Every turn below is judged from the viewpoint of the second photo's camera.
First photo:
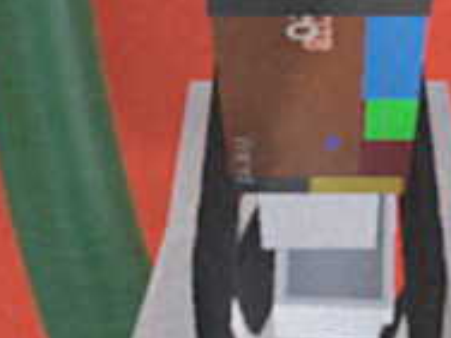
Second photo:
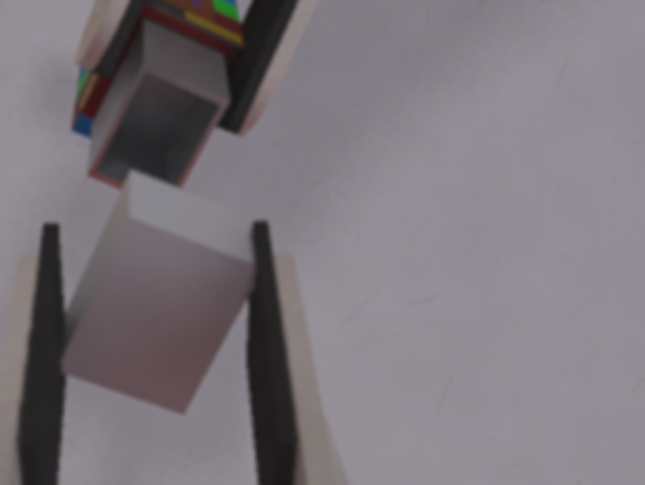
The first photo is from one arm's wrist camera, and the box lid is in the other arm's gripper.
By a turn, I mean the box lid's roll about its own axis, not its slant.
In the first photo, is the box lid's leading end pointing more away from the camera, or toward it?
Toward

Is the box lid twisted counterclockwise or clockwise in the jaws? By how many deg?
Clockwise, 24°
